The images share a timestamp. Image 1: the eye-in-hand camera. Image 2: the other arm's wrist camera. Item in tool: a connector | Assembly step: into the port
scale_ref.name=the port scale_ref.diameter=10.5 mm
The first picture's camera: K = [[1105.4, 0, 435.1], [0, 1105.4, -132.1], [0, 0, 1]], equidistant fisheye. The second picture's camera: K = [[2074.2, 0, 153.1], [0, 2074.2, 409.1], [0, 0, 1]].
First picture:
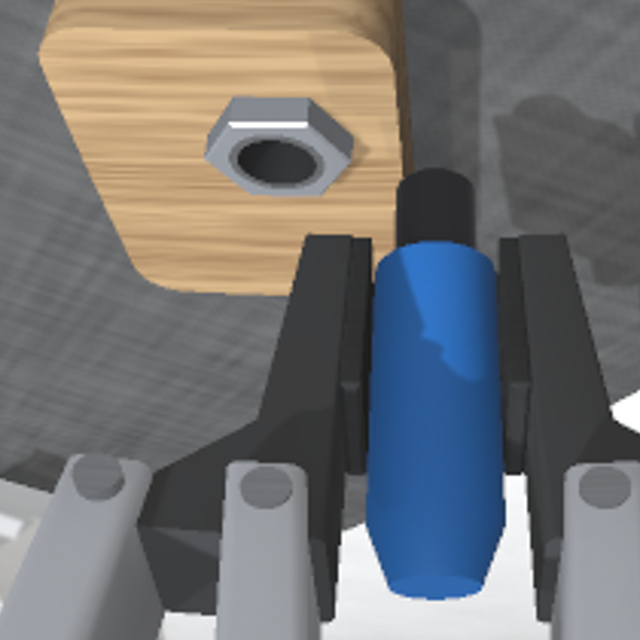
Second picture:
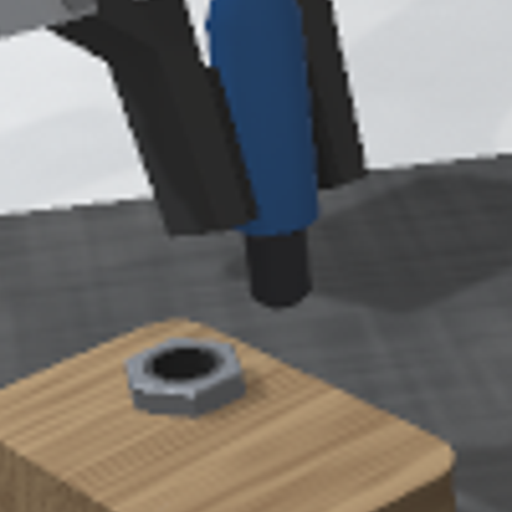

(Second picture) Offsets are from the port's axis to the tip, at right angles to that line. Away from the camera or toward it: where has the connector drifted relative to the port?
Away from it
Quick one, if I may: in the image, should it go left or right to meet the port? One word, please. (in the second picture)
left
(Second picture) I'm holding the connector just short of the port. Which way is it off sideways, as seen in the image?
Right.
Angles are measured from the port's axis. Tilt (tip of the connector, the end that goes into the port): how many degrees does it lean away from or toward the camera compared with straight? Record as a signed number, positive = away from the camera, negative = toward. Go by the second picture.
-4°
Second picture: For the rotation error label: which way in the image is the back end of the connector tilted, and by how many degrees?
Left, 2°
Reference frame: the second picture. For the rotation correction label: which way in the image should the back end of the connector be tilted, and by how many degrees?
Right, 2°
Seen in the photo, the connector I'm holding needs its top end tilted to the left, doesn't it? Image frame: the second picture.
No
